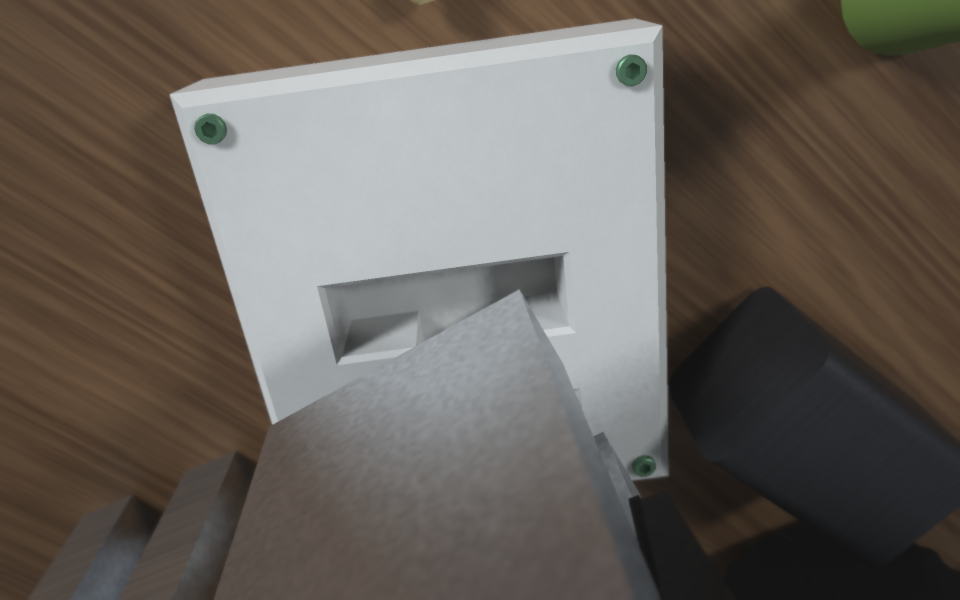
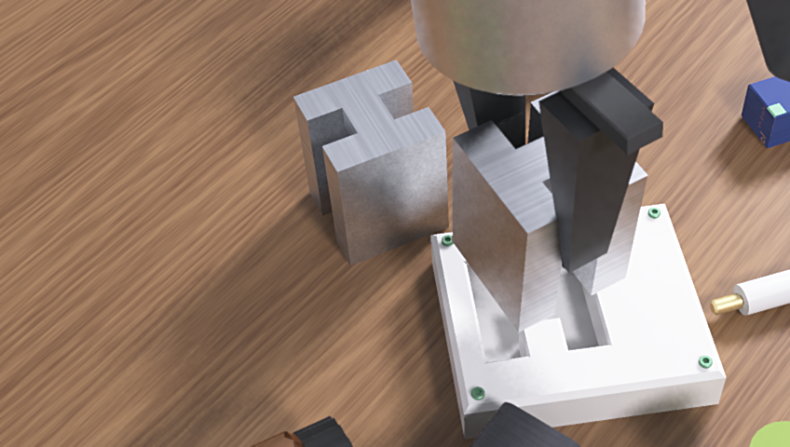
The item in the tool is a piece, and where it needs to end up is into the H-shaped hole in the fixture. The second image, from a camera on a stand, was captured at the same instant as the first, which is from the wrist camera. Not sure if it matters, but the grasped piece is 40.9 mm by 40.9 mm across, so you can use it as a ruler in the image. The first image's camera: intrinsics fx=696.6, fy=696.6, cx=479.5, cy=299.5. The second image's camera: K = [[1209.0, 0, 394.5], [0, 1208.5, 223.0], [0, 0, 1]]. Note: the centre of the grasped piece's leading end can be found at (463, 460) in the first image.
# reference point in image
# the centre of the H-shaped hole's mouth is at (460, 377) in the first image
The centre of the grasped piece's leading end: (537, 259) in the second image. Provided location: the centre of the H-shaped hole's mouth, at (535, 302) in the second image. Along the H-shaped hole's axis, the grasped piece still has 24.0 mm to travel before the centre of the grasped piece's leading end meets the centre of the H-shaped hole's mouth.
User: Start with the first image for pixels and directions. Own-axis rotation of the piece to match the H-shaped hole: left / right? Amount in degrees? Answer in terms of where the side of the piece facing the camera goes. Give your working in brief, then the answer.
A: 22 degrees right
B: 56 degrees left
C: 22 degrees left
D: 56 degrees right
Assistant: Across its leading end, its midline runs from (349, 520) to (583, 398)
Matched to the H-shaped hole, that would run from (329, 482) to (596, 438)
So it's rolled about 22° left
Answer: A
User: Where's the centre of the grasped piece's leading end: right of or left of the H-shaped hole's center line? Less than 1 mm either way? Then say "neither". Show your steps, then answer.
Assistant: Leading end at (463, 460), H-shaped hole at (460, 377)
Gap along the axis ≈ 24.0 mm
Pushed straight in, it lands at (460, 377)
Its miss has a component of 0.4 px left
Scale that way ≈ 5.48 px/mm
Offset = 0.4 / 5.48 = 0.1 mm
Answer: neither
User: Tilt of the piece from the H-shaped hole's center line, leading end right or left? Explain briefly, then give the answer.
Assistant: Leading end at (463, 460)
20 mm back along its center line: (474, 558)
If it were straight, that would be at (467, 561)
The difference has a component of 7.5 px right
At about 7.98 px/mm, that's 7.5 / 7.98 = 0.9 mm
Its tail end leans asin(0.9 / 20) = 3° that way, so its leading end points left
Answer: left
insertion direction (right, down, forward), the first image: [-0.05, -0.43, 0.90]
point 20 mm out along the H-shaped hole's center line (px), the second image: (537, 267)
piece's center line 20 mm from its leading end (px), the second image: (541, 223)
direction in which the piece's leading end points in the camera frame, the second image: [0.03, 0.60, 0.80]
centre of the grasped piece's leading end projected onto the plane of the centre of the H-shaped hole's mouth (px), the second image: (535, 302)
